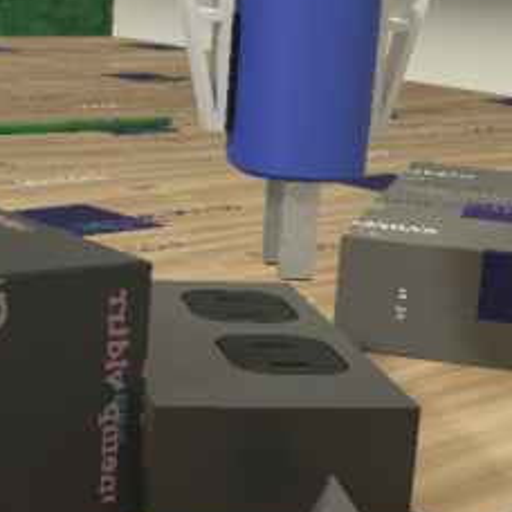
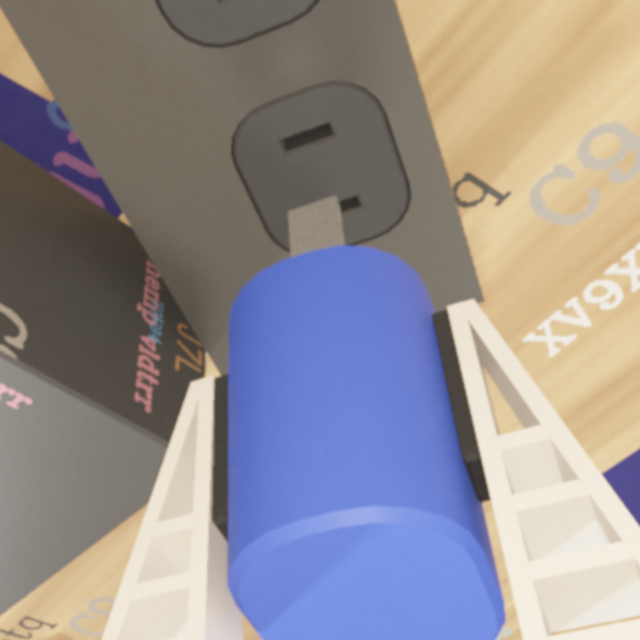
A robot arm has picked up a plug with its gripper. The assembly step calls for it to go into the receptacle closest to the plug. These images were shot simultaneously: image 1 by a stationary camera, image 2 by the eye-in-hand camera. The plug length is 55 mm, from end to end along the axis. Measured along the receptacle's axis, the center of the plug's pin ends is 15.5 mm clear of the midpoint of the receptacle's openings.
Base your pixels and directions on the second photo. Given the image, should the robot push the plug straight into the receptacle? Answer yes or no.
Yes. It's lined up and straight, so guide it straight in.
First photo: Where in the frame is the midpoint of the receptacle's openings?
[281, 353]
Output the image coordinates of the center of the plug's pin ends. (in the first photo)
[286, 271]
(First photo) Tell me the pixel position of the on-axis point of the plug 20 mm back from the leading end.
[294, 161]
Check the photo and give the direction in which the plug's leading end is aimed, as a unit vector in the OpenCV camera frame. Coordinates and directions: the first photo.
[-0.06, 0.97, 0.24]
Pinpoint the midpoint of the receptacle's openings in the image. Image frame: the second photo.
[322, 175]
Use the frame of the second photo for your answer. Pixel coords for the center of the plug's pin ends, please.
[329, 243]
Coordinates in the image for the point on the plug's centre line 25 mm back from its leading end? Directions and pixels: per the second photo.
[344, 380]
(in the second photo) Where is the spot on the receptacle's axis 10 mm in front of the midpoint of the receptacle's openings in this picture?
[328, 217]
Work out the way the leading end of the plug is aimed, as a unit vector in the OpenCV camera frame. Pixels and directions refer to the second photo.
[0.00, -0.72, 0.70]
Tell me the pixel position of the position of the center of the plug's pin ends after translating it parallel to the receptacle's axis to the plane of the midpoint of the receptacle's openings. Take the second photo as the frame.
[321, 176]
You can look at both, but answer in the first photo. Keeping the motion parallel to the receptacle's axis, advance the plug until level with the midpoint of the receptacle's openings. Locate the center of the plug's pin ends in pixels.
[279, 354]
